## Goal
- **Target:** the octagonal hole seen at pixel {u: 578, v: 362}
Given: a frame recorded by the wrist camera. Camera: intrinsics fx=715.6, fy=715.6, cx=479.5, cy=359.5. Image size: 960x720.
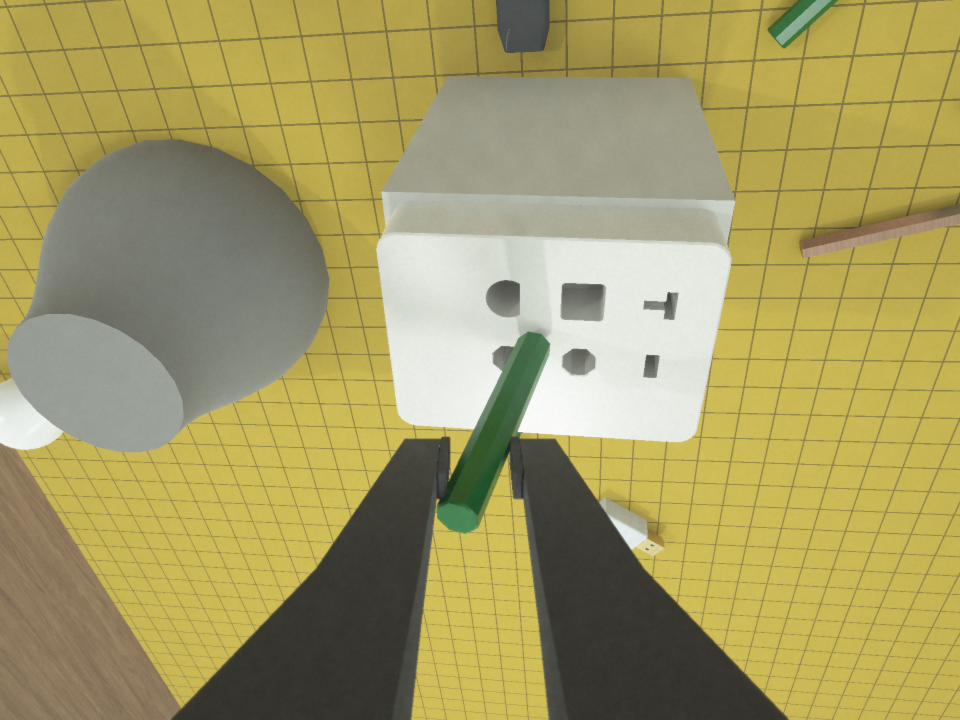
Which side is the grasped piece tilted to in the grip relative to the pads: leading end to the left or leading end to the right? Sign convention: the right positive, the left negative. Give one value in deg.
+18
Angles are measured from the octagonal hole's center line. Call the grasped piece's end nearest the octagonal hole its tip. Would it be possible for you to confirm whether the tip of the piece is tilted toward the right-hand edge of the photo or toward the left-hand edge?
It is tilted toward the right-hand edge.
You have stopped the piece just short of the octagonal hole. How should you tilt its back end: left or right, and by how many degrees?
Right, 10°
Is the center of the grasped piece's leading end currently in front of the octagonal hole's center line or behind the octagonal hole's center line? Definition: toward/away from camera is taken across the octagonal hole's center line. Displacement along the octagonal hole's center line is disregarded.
In front
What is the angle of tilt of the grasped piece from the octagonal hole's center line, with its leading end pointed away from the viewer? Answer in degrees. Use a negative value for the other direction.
+1
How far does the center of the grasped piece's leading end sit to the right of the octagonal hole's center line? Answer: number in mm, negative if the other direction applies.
-9.9
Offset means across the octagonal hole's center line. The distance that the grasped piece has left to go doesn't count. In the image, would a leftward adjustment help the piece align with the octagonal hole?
No
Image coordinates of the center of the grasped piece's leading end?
(534, 345)
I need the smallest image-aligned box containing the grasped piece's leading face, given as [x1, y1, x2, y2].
[518, 330, 550, 359]
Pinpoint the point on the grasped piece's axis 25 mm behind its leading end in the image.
(501, 417)
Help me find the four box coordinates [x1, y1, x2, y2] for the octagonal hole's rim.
[562, 349, 595, 375]
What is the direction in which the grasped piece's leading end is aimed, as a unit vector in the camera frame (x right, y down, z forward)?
[0.30, -0.56, 0.77]
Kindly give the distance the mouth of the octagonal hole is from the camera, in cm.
16.0 cm
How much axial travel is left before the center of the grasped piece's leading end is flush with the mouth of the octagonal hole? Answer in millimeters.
2.4 mm
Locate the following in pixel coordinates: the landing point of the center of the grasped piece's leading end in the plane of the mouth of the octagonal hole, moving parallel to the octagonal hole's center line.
(535, 338)
